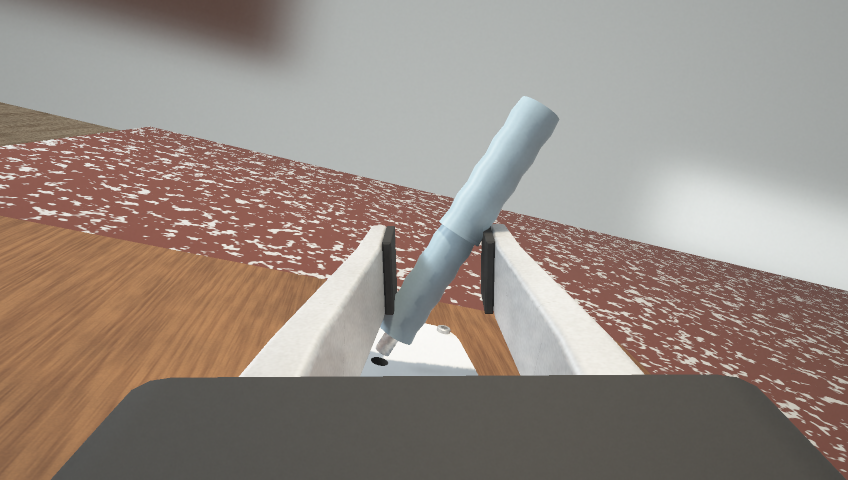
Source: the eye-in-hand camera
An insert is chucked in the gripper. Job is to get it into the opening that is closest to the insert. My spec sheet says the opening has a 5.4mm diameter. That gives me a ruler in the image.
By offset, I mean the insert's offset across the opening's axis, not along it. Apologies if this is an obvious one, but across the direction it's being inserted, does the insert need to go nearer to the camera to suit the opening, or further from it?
further
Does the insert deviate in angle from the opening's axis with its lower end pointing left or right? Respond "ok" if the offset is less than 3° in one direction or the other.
Left
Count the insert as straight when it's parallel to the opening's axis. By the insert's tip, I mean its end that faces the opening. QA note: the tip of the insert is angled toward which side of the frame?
Left
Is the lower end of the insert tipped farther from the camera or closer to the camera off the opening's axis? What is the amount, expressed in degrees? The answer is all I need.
7° closer
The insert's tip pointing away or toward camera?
toward
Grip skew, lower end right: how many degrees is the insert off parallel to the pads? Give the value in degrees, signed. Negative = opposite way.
-34
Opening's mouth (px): [379, 361]
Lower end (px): [381, 351]
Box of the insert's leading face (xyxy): [374, 346, 388, 356]
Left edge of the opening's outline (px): [370, 359]
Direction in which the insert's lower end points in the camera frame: [-0.54, 0.84, 0.07]
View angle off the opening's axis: 64°
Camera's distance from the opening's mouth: 17.3 cm
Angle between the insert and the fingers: 101°
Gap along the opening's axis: 0.50 cm
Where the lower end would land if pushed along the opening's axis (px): [377, 367]
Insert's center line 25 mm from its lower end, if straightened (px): [401, 271]
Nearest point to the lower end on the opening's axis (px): [383, 346]
